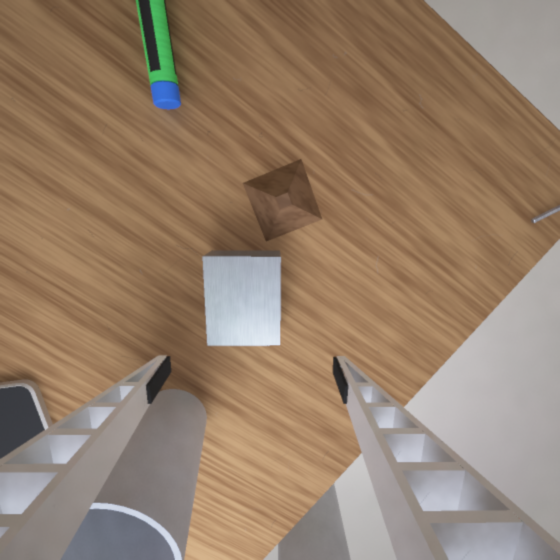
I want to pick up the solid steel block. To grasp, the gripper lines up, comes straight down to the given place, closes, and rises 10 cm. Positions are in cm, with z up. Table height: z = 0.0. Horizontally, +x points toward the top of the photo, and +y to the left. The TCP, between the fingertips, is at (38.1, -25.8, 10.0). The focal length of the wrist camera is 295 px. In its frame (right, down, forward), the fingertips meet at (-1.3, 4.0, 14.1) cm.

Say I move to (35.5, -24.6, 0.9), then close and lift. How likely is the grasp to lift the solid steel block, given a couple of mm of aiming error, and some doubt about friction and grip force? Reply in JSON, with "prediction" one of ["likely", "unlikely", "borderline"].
{"prediction": "borderline"}

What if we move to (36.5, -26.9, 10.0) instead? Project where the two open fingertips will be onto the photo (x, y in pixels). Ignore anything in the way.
(197, 393) and (354, 393)

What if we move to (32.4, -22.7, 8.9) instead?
(131, 445) and (270, 445)
